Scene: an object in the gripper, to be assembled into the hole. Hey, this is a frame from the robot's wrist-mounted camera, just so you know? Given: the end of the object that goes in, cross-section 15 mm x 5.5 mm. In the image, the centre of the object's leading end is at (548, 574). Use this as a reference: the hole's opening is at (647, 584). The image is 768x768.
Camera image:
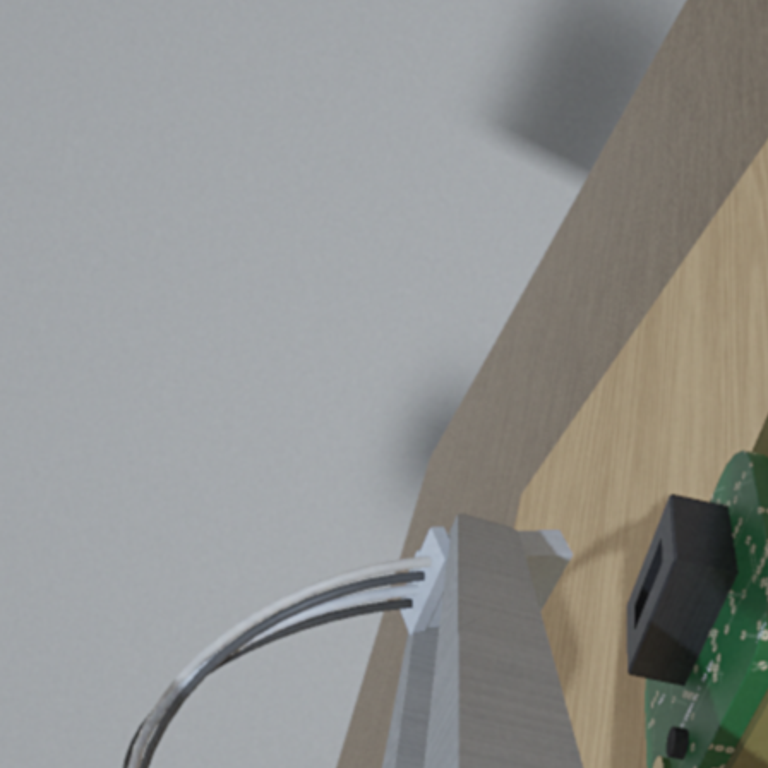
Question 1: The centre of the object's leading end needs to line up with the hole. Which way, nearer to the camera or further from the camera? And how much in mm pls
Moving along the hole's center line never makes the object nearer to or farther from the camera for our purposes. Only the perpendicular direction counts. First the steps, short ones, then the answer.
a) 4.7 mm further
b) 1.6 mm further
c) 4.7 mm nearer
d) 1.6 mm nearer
Leading end at (548, 574), hole at (647, 584)
Gap along the axis ≈ 16.4 mm
Pushed straight in, it lands at (652, 596)
Its miss has a component of 6.4 px nearer to the camera
Scale that way ≈ 1.37 px/mm
Offset = 6.4 / 1.37 = 4.7 mm
So: a

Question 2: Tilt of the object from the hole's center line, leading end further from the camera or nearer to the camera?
Further

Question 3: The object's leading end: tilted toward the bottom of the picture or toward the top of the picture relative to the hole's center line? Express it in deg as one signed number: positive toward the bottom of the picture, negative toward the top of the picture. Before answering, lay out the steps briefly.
Leading end at (548, 574)
20 mm back along its center line: (431, 582)
If it were straight, that would be at (421, 547)
The difference has a component of 30.5 px toward the bottom of the picture
At about 6.78 px/mm, that's 30.5 / 6.78 = 4.5 mm
Its tail end leans asin(4.5 / 20) = 13° that way, so its leading end points toward the top of the picture
So: -13

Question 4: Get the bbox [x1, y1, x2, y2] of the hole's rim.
[634, 536, 663, 631]

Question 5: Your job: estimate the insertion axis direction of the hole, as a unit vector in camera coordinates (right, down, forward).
[0.98, 0.21, 0.06]

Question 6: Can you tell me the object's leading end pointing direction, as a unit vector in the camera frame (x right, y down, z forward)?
[0.86, -0.02, 0.50]

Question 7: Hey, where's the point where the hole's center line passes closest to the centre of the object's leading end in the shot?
(547, 563)

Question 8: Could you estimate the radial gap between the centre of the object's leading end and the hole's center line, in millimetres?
4.9 mm
